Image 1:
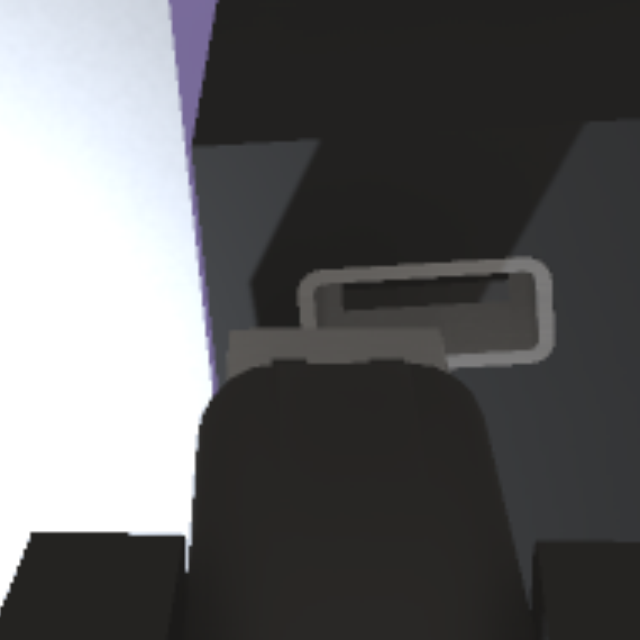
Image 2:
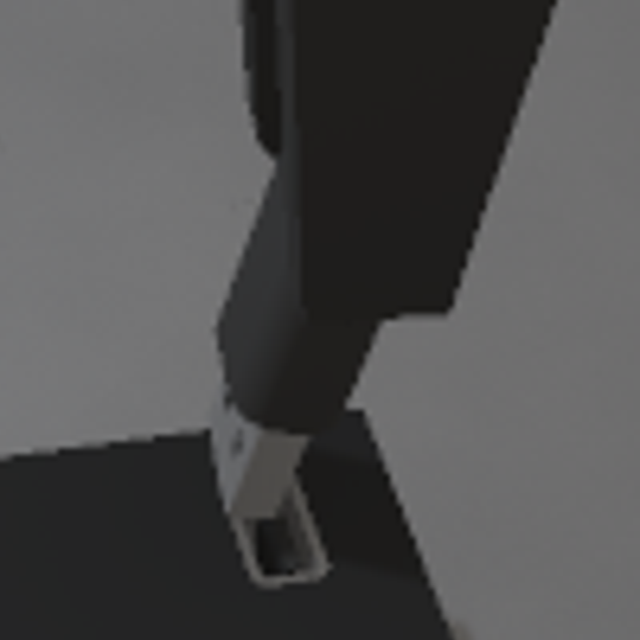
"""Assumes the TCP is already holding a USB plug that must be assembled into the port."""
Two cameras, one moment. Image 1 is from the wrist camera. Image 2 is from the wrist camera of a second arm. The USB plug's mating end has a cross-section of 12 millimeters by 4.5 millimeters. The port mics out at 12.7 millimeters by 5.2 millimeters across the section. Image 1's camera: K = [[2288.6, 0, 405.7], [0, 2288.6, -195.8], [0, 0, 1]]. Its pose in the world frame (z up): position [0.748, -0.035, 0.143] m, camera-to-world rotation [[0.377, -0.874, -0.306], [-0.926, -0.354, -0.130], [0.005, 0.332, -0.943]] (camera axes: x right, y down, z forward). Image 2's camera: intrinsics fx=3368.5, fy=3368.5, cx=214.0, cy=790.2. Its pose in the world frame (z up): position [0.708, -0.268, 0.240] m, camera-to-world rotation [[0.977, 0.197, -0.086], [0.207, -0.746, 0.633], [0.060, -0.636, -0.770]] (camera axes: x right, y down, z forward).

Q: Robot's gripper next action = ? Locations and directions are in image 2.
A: Tilt the USB plug's back end 12 degrees left, pivoting on its leading end. Roll it 5 degrees counterclockwise, as seen from its back end. Shift the USB plug 3.3 mm right and 4.5 mm closer to the camera. Then slide it straight in.
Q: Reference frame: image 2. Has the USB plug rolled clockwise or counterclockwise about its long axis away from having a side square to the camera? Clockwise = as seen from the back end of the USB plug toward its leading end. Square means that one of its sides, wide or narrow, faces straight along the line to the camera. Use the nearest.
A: counterclockwise
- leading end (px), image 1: (334, 365)
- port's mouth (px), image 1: (426, 316)
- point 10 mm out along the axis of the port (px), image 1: (429, 419)
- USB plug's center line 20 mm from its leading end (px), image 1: (347, 524)
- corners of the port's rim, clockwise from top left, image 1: (312, 284), (535, 270), (539, 349), (319, 362)
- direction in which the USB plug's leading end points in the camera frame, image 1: [-0.06, -0.14, 0.99]
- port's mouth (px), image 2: (272, 523)
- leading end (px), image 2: (240, 468)
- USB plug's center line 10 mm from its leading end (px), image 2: (271, 390)
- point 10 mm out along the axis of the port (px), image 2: (281, 441)
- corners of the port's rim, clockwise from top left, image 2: (226, 476), (282, 468), (320, 571), (262, 579)
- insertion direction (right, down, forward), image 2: [-0.06, 0.64, 0.77]
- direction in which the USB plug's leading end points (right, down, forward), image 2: [-0.26, 0.60, 0.76]
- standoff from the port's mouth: 1.8 mm
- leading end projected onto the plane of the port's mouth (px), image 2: (238, 482)
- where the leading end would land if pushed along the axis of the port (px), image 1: (335, 347)
